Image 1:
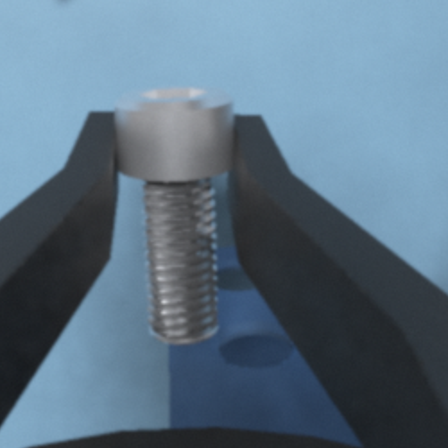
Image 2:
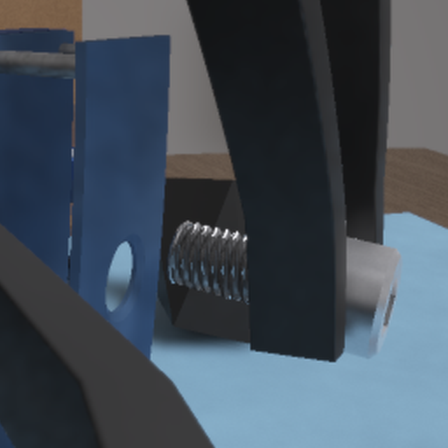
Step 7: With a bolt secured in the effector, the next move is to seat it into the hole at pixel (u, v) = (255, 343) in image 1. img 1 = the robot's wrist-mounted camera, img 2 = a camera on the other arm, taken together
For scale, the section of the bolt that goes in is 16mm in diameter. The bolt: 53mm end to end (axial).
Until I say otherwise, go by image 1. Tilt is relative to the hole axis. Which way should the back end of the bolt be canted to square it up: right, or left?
It should be canted left.

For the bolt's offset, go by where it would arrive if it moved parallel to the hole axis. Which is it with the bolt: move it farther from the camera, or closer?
Move it farther from the camera, 3.8 mm.

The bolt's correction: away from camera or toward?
Away from the camera.

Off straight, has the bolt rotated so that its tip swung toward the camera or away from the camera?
Toward the camera

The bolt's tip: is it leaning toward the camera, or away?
toward

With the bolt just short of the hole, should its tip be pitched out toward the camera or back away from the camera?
Back away from the camera

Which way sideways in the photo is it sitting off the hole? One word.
left

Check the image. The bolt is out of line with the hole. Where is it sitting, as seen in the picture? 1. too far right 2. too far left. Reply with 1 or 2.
2
